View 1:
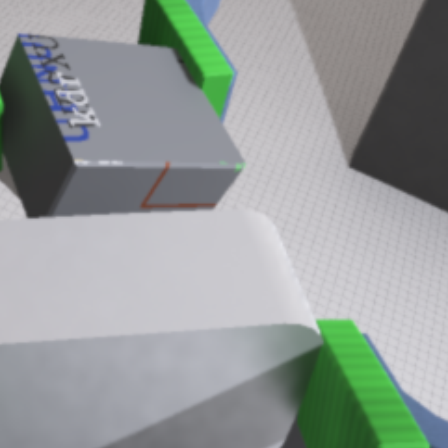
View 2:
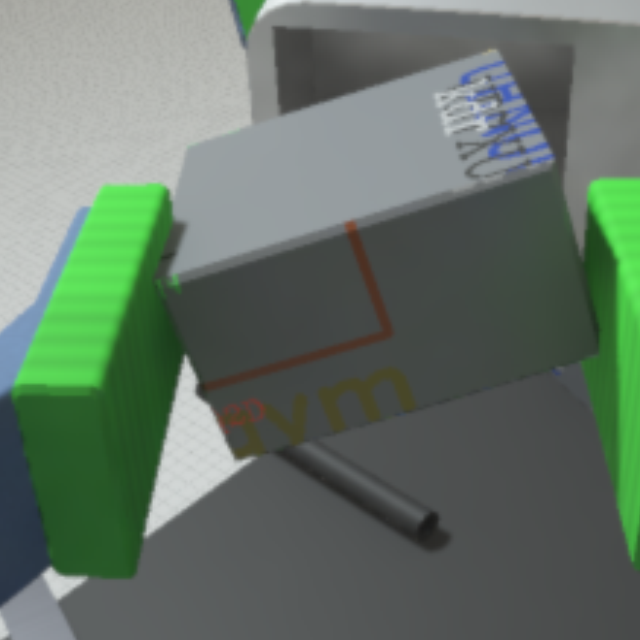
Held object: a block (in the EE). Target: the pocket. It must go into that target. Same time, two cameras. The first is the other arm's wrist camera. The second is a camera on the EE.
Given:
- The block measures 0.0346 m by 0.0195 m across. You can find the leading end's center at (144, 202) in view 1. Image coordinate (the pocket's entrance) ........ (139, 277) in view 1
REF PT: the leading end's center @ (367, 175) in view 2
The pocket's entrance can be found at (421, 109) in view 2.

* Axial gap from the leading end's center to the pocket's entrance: 17 mm
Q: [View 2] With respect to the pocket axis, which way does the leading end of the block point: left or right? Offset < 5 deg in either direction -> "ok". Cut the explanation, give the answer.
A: Left
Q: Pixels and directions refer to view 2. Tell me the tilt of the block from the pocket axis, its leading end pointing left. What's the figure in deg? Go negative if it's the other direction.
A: +9
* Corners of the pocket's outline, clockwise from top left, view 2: (272, 26), (574, 45), (563, 190), (283, 168)
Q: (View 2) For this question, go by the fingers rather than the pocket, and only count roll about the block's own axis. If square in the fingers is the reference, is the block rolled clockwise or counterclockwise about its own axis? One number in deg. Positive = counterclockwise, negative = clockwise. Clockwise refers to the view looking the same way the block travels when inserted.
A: +17
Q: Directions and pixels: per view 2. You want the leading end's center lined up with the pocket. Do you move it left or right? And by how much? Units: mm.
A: Right, 4 mm
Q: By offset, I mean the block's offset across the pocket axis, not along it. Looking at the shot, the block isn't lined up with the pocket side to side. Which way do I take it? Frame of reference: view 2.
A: Right
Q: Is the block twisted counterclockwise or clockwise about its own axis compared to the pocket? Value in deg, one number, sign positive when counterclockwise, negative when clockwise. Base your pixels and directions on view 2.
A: +17
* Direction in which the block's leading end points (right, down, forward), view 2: [-0.09, -0.39, 0.92]
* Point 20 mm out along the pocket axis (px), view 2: (395, 207)
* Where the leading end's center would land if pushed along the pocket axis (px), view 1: (162, 269)
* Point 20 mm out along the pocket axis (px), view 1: (120, 198)
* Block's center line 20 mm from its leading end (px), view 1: (104, 121)
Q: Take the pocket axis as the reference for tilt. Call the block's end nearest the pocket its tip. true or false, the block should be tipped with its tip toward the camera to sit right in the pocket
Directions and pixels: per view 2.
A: true
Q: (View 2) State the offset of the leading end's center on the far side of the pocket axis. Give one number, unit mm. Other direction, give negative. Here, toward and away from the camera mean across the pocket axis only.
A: -1
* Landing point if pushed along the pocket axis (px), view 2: (392, 97)
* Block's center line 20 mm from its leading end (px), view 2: (377, 255)
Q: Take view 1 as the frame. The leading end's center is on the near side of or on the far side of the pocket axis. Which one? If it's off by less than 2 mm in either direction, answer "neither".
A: neither
